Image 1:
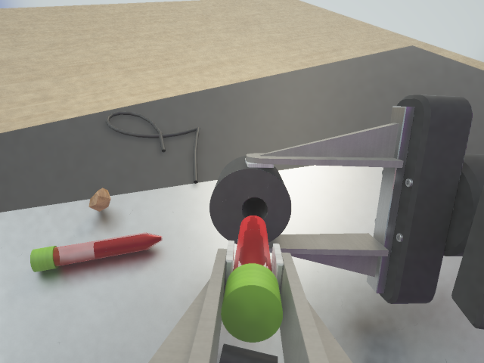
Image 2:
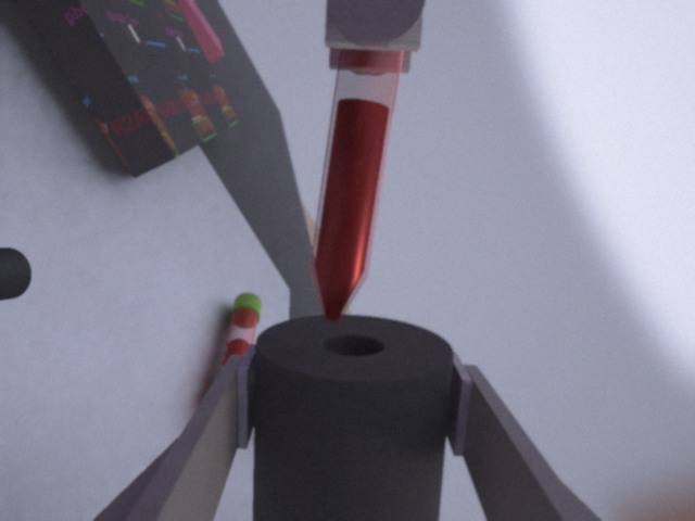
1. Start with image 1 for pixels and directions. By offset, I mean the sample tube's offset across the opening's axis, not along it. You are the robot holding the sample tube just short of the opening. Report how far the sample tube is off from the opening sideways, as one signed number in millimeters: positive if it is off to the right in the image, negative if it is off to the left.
-1 mm

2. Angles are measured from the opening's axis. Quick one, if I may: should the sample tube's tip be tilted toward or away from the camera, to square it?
Toward

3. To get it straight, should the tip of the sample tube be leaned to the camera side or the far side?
Lean it 5.9° to the camera side.

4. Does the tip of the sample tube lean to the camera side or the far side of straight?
It leans to the far side, by 5.9°.

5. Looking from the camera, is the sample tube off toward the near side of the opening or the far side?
Far side

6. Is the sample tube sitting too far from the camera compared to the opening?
Yes
